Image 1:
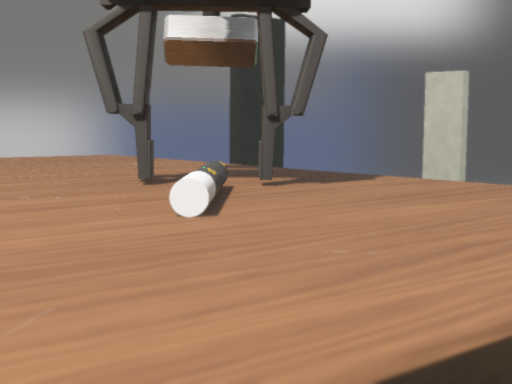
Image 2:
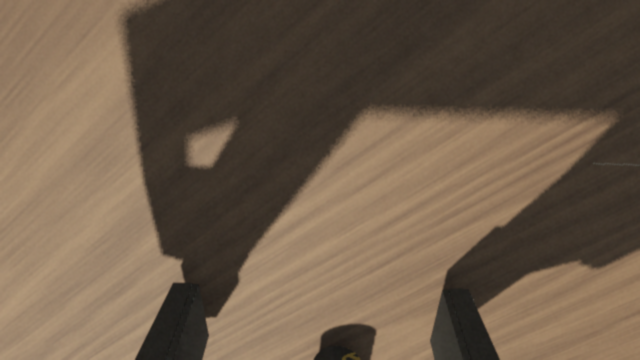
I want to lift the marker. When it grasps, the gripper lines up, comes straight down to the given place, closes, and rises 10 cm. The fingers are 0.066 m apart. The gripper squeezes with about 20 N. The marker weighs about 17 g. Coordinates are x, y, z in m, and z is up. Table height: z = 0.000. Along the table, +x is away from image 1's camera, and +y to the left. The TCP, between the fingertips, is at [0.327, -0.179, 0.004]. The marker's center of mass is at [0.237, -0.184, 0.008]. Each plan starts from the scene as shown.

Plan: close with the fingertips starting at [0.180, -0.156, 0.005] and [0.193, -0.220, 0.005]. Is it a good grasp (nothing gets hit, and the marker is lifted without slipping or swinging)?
Yes.

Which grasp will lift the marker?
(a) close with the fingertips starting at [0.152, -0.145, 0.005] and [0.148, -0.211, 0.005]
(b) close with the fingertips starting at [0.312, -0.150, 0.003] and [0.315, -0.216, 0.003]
(b)

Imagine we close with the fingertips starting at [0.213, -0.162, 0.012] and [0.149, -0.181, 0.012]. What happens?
It slips out as the fingers close.

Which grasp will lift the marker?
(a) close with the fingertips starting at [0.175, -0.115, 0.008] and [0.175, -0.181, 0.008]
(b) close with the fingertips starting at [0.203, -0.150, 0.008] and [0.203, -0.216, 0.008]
(b)

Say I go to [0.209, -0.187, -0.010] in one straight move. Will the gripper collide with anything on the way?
Yes.

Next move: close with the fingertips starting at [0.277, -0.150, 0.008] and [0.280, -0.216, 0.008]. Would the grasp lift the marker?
Yes

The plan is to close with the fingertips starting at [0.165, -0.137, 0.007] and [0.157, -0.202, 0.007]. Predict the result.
It's held firmly, and lifts cleanly.

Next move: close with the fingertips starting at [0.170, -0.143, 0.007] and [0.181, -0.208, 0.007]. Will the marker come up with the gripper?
Yes.
